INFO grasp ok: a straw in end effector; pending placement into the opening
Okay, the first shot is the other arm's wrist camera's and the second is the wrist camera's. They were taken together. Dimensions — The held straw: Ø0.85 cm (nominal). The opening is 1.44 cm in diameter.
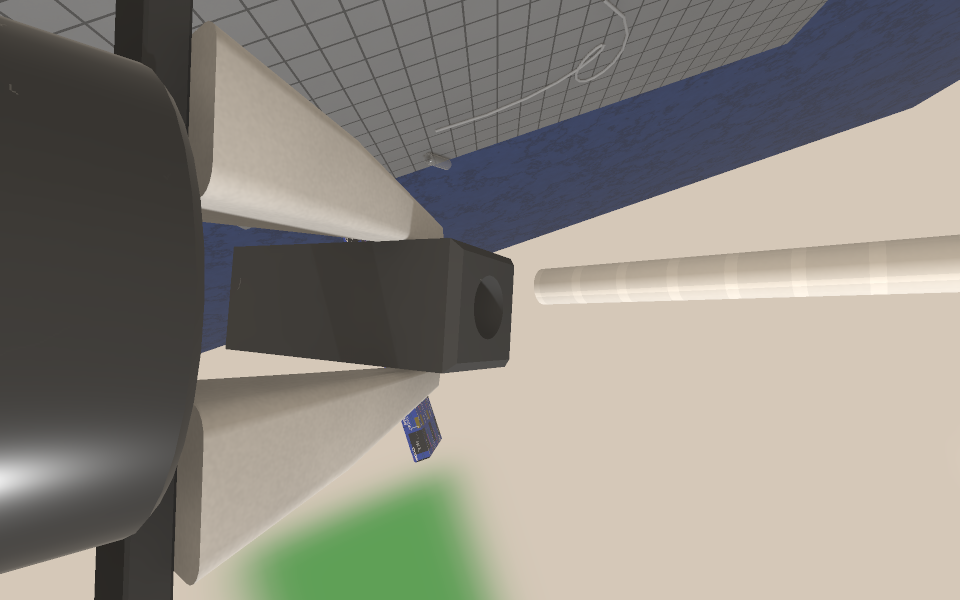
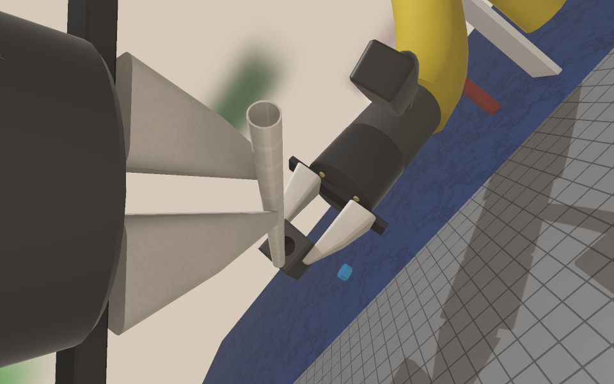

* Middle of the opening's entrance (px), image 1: (489,307)
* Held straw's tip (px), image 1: (543,286)
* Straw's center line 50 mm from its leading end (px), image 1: (789,273)
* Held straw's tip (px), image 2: (278,261)
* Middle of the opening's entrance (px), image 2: (285,246)
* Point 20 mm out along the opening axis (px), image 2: (280,241)
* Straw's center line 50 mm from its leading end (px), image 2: (276,240)
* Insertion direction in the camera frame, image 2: [0.10, 0.32, 0.94]
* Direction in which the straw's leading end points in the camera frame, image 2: [-0.06, 0.43, 0.90]
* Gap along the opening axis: 8.7 mm
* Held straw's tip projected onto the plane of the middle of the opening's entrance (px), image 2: (280,263)
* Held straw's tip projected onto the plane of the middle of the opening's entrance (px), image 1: (510,286)

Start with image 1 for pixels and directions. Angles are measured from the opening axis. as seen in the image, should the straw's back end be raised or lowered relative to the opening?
it should be lowered.

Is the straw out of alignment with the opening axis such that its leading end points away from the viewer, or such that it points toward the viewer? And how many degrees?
Away, 11 deg

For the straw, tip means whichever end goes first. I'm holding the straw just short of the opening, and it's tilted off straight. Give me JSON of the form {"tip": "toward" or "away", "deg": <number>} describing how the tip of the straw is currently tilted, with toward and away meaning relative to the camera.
{"tip": "away", "deg": 11}

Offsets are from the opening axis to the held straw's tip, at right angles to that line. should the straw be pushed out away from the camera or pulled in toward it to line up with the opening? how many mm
pulled in toward the camera, 11.0 mm

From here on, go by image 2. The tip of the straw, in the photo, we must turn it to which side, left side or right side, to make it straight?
right
